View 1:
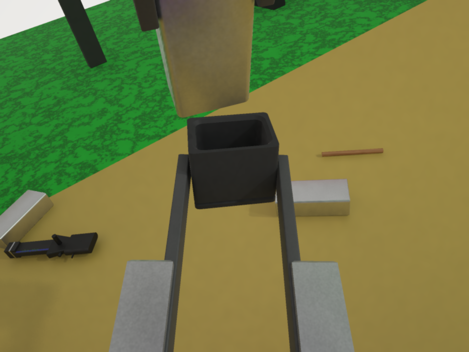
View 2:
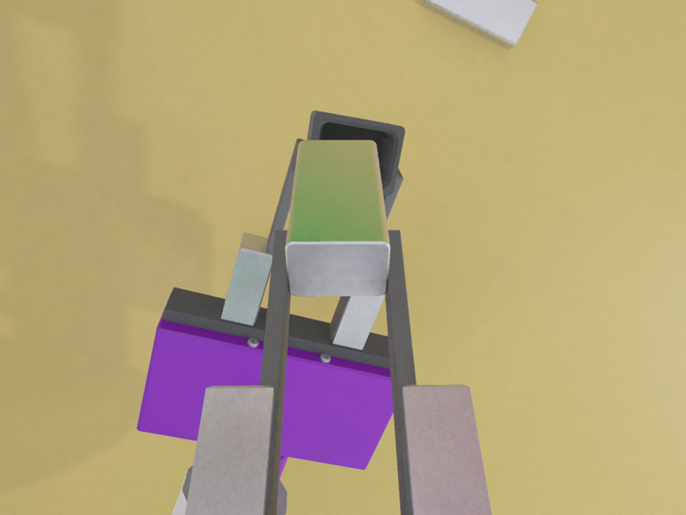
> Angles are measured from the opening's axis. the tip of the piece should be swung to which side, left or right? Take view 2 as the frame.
left
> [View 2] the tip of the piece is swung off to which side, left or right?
right
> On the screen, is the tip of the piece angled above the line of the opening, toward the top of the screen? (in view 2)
Yes
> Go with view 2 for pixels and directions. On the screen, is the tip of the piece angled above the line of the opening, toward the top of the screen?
Yes
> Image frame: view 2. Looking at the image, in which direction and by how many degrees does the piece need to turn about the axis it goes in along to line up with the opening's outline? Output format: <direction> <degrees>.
clockwise 10.9
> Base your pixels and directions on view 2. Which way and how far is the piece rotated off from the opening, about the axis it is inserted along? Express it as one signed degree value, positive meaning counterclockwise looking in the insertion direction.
+10.9°
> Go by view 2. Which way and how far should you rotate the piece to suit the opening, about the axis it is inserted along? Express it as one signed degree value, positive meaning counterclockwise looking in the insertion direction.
-10.9°
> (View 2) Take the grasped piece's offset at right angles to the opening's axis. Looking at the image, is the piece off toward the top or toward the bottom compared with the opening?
It's off toward the bottom of the image.
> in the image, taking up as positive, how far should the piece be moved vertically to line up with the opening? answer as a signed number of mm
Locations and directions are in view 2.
+1.2 mm
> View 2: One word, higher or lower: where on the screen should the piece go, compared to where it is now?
higher
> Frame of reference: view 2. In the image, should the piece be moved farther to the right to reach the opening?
Yes
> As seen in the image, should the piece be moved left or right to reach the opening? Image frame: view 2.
Right
